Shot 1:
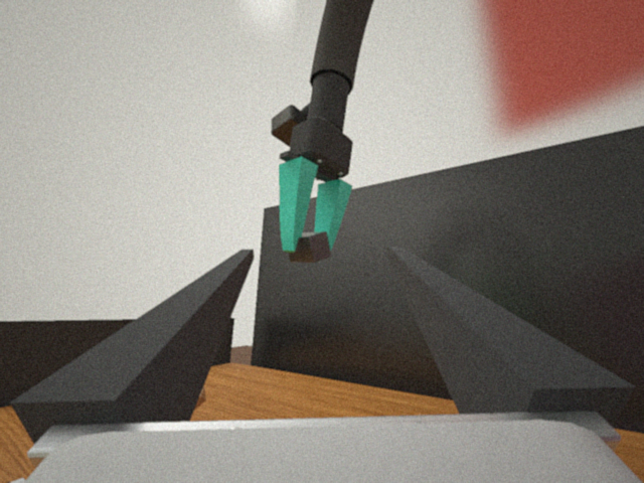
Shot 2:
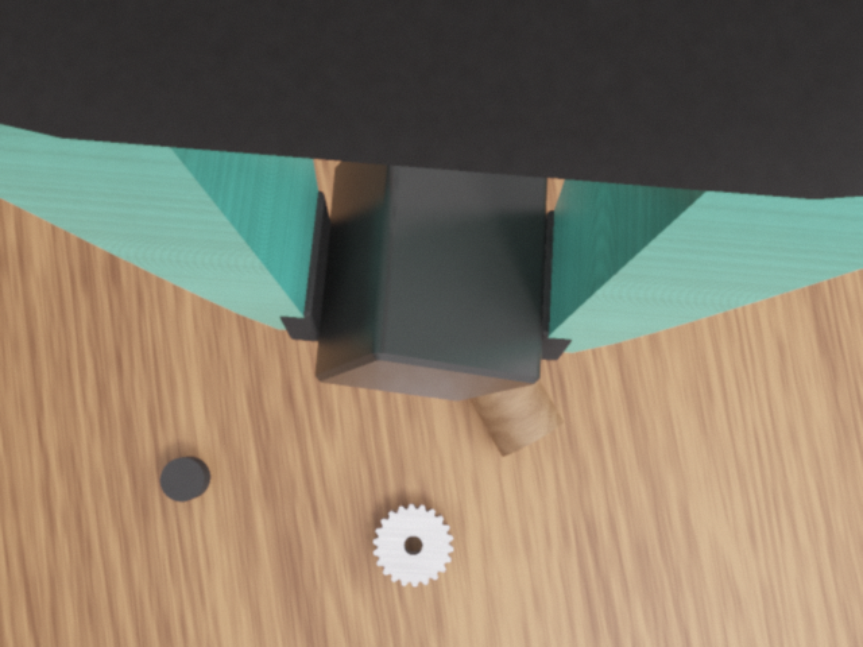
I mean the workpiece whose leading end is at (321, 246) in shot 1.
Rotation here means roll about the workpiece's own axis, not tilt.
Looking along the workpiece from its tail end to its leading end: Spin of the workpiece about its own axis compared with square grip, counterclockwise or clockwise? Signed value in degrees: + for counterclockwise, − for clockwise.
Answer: -25
